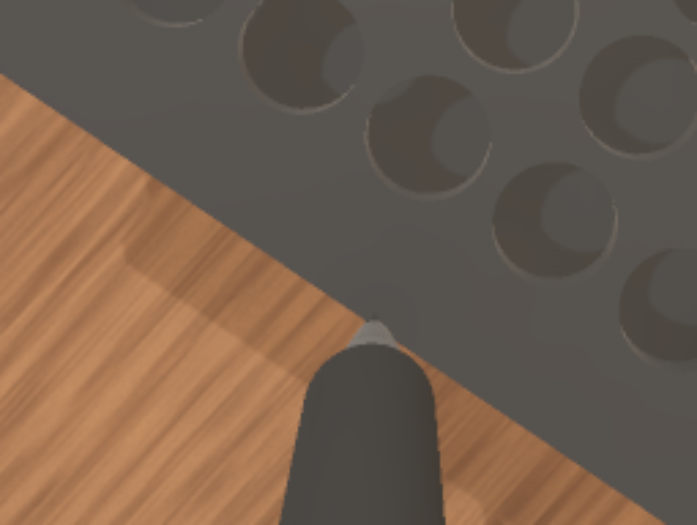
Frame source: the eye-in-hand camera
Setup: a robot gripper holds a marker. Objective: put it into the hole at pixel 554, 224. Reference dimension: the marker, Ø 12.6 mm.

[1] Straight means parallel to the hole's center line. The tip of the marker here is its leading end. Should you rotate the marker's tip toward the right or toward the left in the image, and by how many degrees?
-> Toward the right, 4°
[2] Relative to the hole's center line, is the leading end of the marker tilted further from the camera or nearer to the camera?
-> Further
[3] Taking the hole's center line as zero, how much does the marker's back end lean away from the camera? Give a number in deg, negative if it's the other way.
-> -4
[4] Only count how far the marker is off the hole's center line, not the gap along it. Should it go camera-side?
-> Yes.
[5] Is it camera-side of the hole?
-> No.
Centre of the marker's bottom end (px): x=374, y=318
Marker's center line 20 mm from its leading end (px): x=371, y=376
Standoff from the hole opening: 0.14 cm
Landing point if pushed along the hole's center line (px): x=375, y=314
